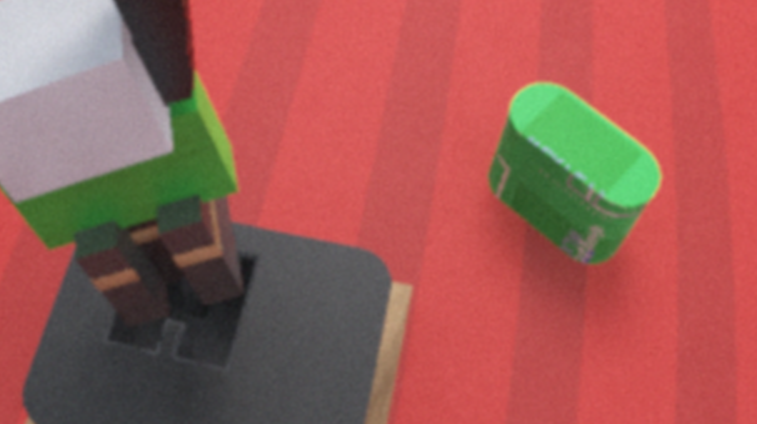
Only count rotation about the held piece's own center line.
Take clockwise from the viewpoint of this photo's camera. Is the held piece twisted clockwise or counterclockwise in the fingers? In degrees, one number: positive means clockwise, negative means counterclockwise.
-7.9
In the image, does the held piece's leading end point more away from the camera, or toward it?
away
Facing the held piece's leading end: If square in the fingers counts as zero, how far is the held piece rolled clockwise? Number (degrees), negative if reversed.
+7.9
